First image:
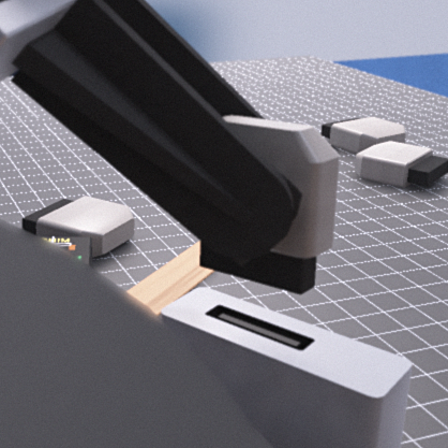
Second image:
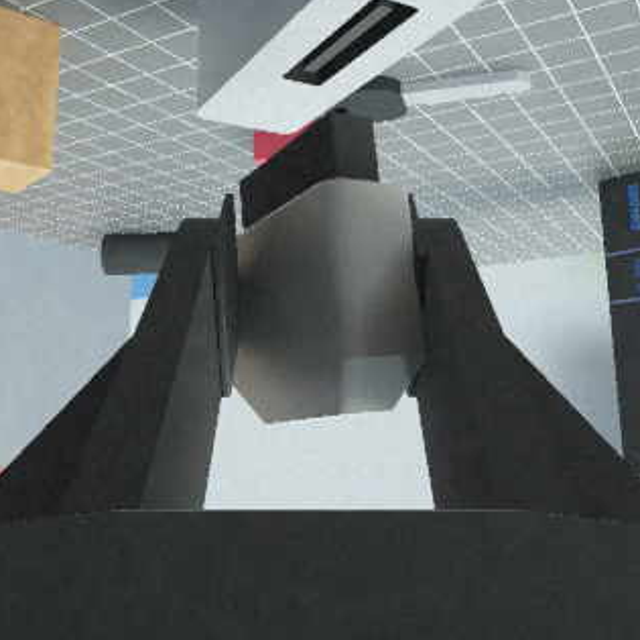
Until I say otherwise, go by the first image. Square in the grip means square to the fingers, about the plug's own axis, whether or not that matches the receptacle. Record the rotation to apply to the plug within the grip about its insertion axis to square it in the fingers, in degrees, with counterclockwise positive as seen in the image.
+30°

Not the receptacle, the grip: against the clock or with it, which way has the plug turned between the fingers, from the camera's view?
with

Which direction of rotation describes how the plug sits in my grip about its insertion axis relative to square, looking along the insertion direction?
Clockwise

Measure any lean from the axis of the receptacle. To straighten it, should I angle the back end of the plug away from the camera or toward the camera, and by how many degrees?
Toward the camera, 5 degrees

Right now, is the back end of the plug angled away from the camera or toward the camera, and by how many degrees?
Away from the camera, 5 degrees

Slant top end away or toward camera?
toward

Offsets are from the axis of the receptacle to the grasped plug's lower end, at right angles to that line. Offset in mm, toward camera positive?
6.7 mm

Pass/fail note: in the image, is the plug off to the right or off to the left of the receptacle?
Off to the left

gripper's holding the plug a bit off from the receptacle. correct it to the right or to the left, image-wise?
to the right
